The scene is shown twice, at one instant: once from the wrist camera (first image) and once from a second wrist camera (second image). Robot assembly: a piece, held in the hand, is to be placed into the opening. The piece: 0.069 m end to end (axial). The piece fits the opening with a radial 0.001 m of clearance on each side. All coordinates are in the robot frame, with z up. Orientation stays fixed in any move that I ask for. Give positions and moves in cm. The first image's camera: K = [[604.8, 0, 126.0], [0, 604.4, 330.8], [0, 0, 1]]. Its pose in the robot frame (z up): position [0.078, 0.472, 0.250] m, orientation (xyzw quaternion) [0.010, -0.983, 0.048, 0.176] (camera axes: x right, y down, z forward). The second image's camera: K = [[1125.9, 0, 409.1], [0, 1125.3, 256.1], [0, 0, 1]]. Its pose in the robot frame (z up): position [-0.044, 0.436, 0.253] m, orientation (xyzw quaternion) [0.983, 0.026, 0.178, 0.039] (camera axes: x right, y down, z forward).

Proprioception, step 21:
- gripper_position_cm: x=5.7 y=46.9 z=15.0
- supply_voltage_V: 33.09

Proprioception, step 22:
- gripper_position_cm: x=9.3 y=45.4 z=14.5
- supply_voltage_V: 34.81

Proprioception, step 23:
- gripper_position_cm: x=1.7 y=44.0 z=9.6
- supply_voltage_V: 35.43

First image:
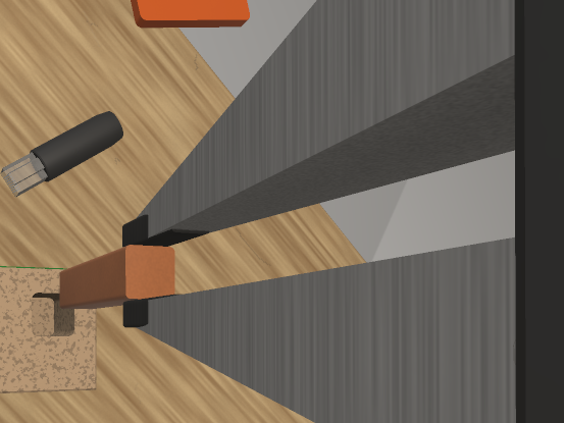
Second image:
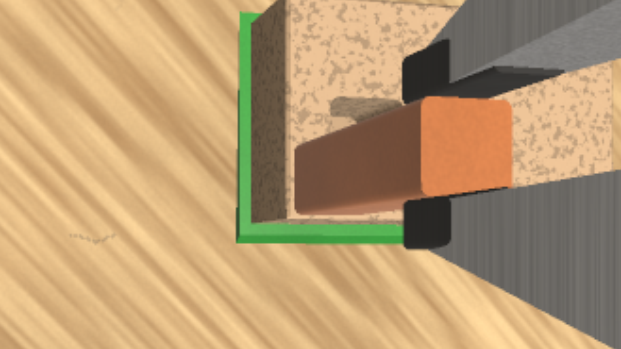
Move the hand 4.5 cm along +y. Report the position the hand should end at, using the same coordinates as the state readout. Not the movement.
x=1.7 y=48.5 z=9.6
